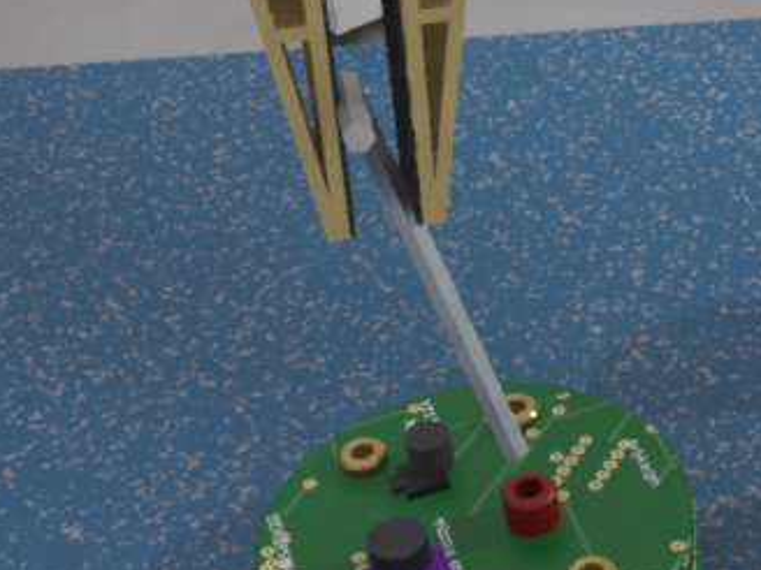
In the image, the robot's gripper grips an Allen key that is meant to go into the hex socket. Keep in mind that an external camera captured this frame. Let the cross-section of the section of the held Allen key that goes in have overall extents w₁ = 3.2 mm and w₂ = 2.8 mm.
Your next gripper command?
Swing the Allen key's upper end 13° right and 12° to the near side, pivoting on its tip. Turn it 5° counterclockwise, as seen from its upper end. Move the Allen key 0.6 mm right and 3.1 mm to the far side. Then slide it straight in.
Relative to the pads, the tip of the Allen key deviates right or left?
right
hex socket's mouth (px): [528, 488]
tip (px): [517, 454]
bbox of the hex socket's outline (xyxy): [513, 478, 543, 498]
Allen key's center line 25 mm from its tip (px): [434, 274]
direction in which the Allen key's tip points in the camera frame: [0.34, 0.84, 0.42]
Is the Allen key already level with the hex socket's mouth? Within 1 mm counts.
no
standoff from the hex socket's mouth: 8.2 mm
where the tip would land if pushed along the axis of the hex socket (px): [526, 506]
